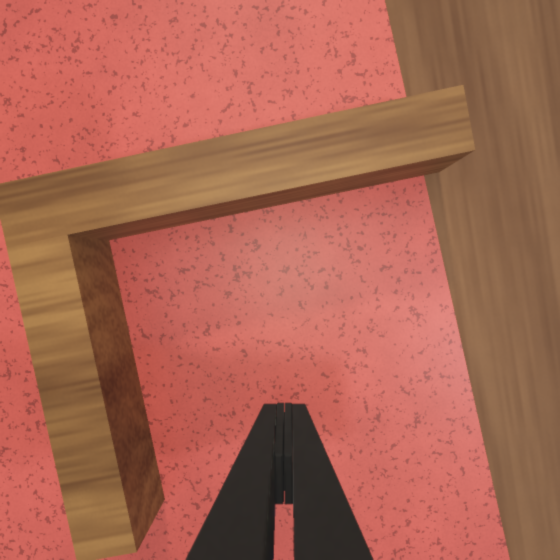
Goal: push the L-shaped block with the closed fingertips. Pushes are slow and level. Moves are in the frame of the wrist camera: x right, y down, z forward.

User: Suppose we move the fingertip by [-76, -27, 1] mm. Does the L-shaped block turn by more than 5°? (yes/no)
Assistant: yes
